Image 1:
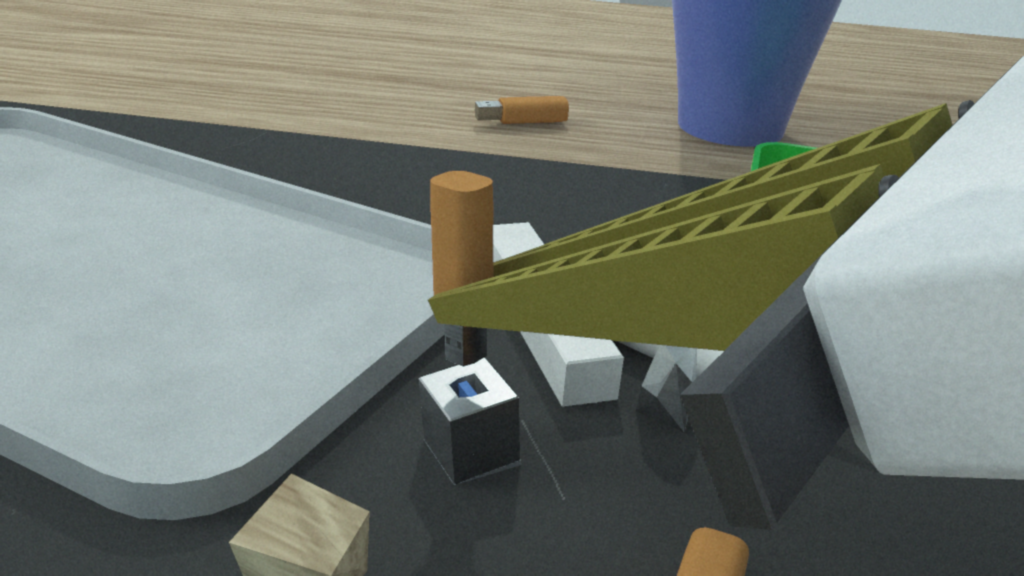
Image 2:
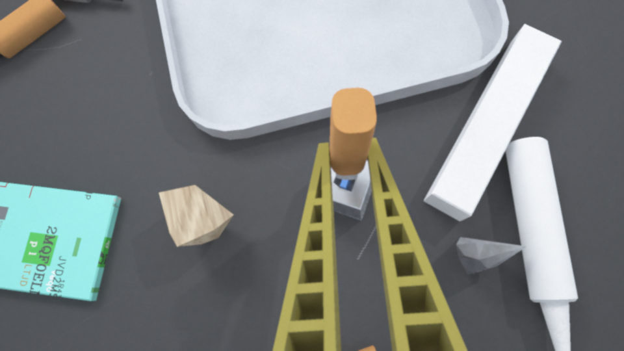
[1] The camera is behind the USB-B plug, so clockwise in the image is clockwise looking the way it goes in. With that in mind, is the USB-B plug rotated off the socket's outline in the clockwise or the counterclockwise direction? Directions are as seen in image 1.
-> It's rotated off in the counterclockwise direction.

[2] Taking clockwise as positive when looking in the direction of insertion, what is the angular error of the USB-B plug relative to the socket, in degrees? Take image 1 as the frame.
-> -24°

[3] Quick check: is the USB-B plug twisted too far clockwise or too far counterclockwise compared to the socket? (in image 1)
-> counterclockwise

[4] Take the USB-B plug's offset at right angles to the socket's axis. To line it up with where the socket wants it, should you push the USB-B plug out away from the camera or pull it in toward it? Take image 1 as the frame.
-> Pull in

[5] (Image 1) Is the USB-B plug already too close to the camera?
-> No

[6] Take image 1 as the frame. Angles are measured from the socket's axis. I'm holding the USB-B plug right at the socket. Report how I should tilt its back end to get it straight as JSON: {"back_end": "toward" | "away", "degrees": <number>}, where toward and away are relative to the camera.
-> {"back_end": "toward", "degrees": 5}

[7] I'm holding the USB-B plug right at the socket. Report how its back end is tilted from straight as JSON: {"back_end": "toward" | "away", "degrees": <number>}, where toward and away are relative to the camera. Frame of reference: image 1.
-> {"back_end": "away", "degrees": 5}

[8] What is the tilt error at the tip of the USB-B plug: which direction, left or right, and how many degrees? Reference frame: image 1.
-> Left, 2°
